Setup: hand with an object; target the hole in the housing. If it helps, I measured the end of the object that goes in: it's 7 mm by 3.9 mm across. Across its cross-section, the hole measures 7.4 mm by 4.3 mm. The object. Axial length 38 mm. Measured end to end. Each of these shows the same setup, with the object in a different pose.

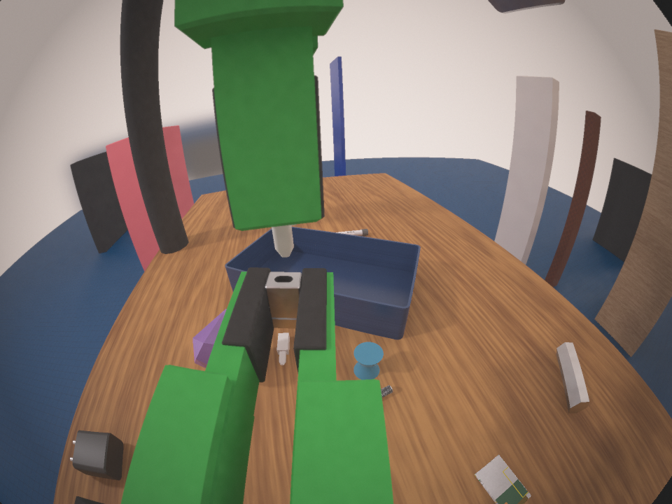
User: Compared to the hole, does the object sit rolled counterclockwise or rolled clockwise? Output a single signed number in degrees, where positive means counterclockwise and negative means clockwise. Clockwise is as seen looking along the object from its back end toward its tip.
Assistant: 5
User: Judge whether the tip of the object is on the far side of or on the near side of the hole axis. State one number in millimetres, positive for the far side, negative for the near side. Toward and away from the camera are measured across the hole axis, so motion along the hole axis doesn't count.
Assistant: 2.3

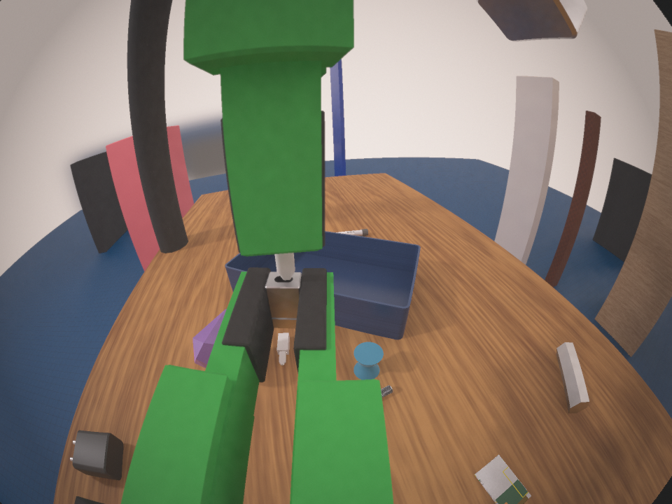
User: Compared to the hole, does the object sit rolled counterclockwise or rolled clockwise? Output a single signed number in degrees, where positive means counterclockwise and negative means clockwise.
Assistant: 5

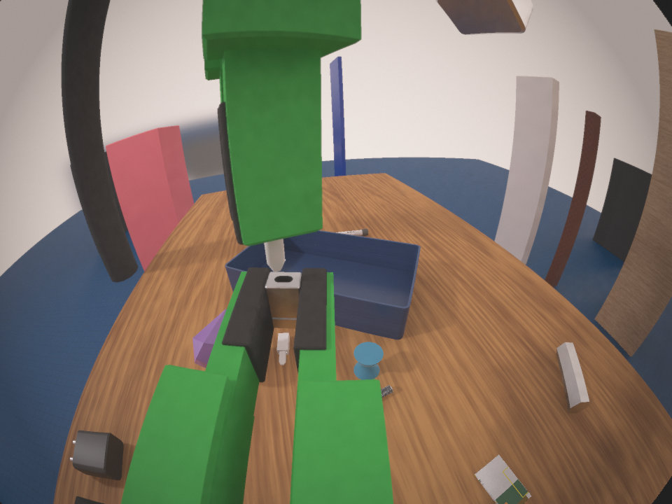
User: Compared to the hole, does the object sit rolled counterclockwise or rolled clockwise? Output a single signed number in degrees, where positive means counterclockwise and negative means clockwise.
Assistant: 25
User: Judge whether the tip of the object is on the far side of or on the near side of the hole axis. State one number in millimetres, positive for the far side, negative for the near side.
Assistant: 0.5

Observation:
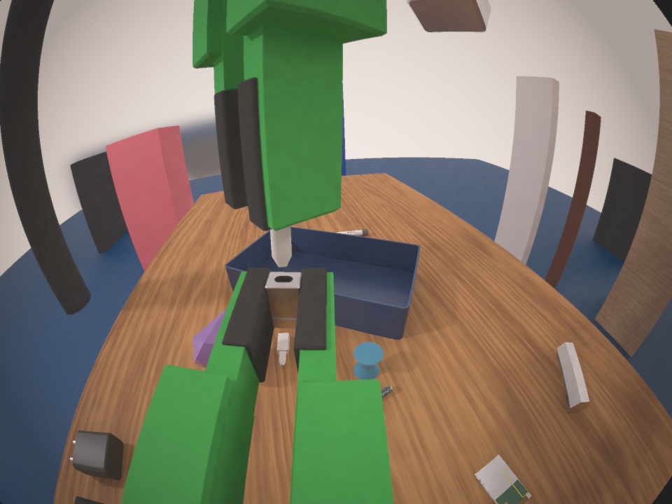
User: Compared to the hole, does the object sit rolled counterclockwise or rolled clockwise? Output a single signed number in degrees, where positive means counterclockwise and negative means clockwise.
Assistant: 16
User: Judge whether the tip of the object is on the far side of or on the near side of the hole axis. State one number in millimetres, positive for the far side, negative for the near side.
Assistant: -5.5

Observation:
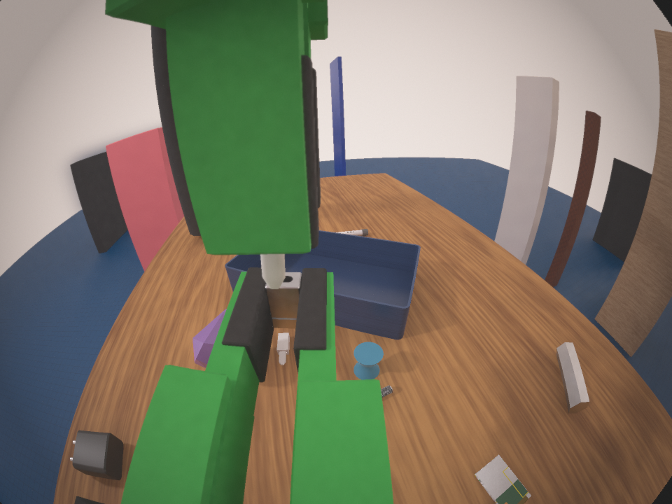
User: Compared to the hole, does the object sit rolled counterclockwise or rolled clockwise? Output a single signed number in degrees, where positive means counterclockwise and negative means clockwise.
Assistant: -1
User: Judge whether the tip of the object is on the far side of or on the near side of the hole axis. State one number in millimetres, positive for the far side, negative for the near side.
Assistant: -18.6

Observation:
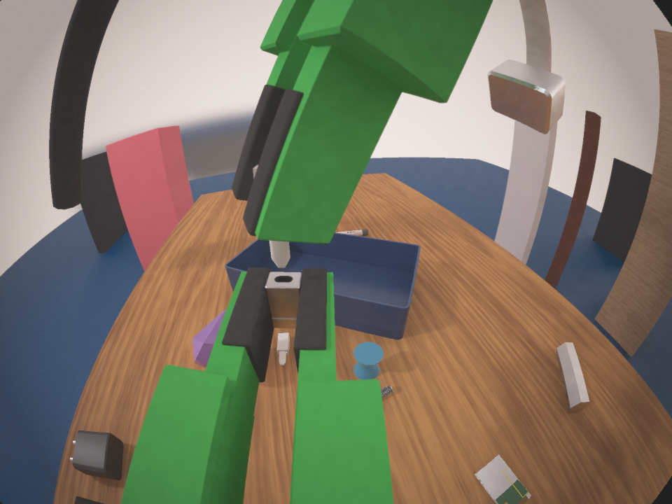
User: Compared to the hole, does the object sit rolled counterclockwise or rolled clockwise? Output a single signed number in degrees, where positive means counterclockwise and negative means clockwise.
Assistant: 0
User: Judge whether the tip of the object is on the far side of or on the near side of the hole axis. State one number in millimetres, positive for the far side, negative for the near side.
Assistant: -0.1

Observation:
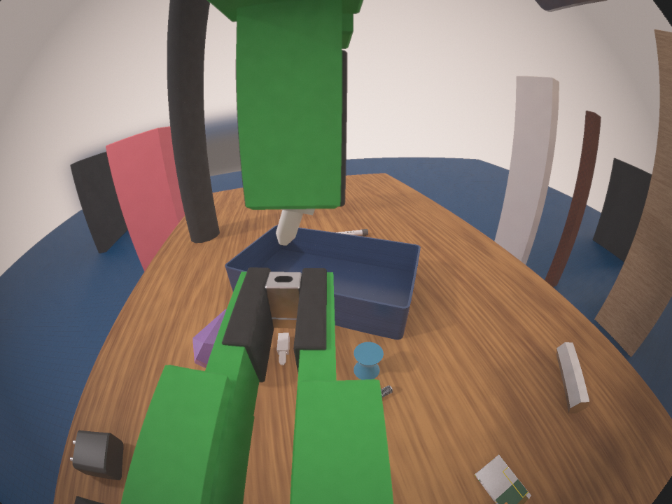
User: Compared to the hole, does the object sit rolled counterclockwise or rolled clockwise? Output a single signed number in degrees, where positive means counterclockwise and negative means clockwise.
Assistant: 15
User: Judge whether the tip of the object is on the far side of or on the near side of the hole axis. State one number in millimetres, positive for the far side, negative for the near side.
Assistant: -0.9

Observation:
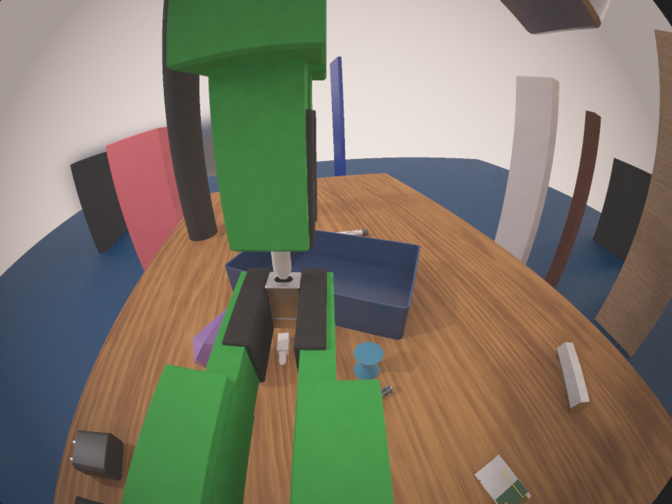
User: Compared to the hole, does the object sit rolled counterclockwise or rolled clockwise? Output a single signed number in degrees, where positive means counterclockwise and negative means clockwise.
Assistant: 0
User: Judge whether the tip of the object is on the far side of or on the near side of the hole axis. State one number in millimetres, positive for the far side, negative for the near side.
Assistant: 0.0
